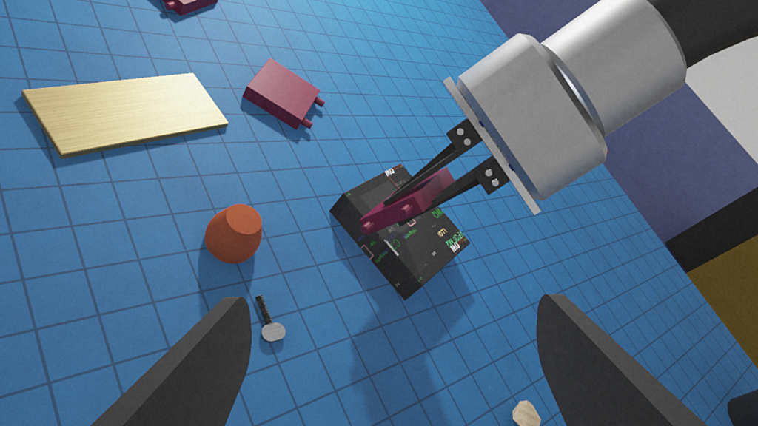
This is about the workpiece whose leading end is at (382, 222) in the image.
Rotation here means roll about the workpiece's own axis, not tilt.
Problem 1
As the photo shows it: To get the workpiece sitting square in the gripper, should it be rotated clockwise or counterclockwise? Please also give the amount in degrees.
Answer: Counterclockwise, 6°

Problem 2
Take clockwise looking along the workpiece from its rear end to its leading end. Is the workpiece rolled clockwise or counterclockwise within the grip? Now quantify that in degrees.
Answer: Counterclockwise, 6°
